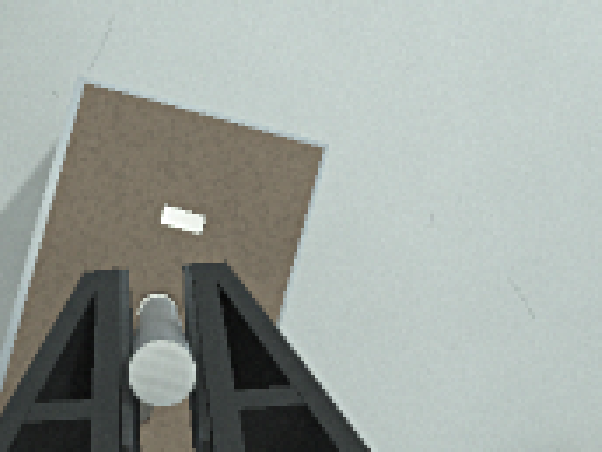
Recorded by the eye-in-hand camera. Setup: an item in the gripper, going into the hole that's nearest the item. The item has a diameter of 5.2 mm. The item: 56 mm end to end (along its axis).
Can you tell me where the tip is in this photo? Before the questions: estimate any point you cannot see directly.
(158, 315)
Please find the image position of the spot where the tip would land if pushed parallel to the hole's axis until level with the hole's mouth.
(158, 313)
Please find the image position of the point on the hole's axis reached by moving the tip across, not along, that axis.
(157, 315)
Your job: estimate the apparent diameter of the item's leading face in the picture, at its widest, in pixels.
38 px
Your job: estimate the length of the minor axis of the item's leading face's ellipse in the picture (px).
37 px
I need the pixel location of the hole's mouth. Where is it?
(157, 313)
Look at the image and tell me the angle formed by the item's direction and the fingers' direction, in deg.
32.7°
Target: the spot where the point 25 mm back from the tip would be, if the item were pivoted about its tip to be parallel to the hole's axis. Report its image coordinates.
(159, 333)
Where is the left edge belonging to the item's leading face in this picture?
(140, 315)
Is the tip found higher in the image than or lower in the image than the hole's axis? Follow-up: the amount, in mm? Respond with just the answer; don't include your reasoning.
0.0 mm
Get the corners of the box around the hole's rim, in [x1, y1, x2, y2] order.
[138, 294, 176, 332]
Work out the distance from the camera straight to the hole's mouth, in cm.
13.1 cm
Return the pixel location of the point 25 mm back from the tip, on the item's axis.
(159, 333)
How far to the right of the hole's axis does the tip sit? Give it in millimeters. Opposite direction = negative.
0.1
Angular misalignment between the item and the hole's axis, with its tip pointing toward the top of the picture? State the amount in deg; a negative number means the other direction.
0.0
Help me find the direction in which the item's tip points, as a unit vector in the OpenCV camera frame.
[0.05, -0.02, 1.00]
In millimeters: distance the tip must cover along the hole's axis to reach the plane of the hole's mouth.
Can't tell exactly when looking along the axis: probably 0 to 13 mm. A side view would help.
